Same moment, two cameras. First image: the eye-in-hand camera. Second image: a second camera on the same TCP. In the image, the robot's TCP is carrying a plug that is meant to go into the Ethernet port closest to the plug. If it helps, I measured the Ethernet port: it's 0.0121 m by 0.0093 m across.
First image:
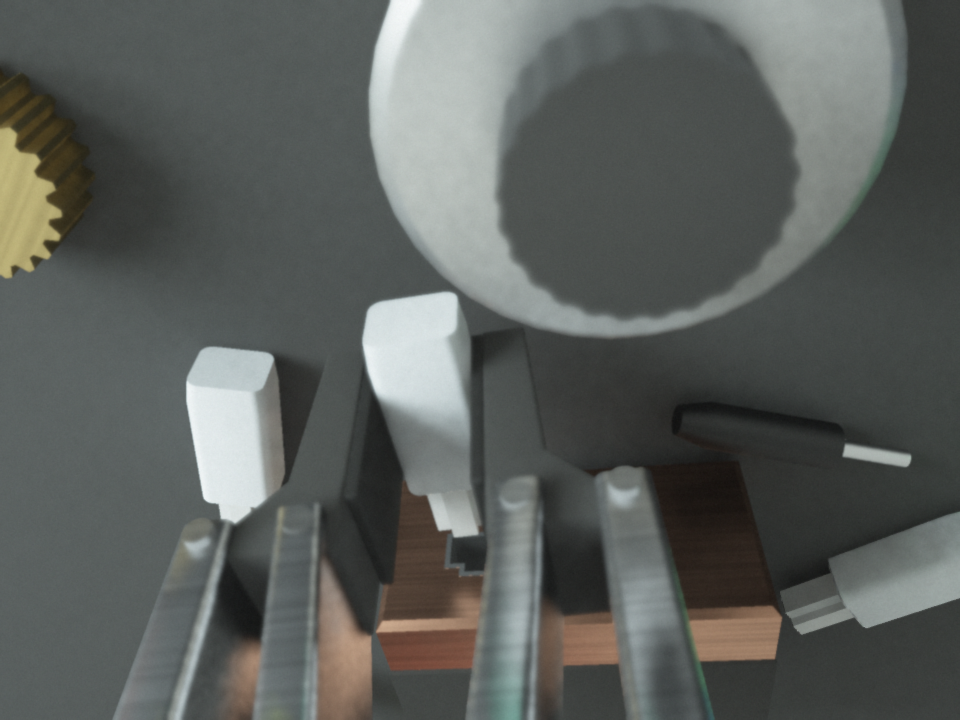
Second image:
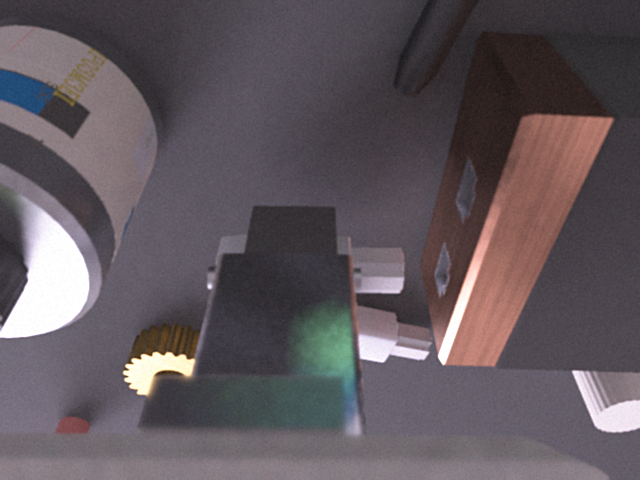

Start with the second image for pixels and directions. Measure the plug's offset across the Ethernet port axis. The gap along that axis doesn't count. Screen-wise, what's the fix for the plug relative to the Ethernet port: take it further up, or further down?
Take it further up on the screen.

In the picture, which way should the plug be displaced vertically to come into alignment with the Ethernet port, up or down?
Up

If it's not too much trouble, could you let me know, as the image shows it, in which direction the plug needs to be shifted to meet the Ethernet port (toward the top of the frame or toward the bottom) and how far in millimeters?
Toward the top of the frame, 0.8 mm
